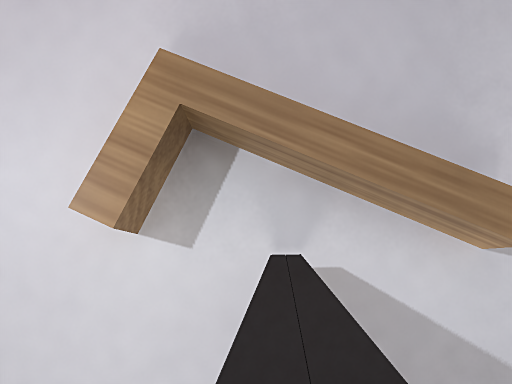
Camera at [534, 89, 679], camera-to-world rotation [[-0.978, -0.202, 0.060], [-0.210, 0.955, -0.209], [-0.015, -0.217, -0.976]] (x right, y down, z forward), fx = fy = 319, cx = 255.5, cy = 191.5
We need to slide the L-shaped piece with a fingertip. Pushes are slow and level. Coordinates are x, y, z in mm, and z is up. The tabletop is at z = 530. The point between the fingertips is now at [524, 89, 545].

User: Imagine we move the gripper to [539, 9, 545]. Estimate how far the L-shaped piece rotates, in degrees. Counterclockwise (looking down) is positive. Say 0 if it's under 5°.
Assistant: 23

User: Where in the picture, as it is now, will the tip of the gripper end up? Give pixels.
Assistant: [286, 88]

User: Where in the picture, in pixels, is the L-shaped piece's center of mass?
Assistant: [275, 153]

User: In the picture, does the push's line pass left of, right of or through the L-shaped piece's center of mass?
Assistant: Right of it

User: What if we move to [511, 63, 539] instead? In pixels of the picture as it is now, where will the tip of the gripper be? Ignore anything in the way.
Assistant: [324, 215]

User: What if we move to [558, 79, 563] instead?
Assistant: [202, 221]

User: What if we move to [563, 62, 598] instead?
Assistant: [179, 138]
